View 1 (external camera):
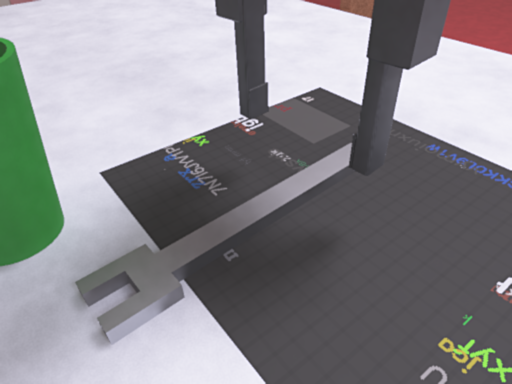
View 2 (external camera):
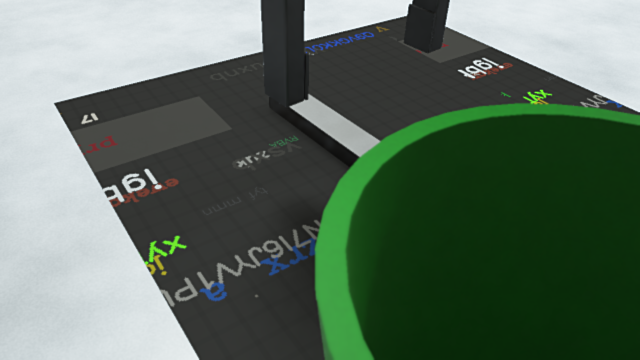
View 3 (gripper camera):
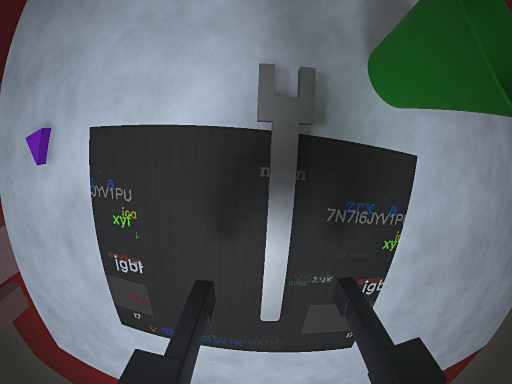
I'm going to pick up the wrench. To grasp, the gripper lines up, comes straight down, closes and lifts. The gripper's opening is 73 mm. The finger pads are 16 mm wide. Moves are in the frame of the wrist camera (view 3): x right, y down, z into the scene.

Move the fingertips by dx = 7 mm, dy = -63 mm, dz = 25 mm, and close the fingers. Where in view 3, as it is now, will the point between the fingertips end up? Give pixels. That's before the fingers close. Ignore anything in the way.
(284, 186)

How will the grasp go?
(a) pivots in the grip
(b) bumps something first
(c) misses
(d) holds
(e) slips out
d

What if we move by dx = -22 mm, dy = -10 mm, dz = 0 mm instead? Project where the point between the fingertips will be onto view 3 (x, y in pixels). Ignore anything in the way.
(238, 276)

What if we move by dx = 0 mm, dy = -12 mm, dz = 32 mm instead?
(272, 257)
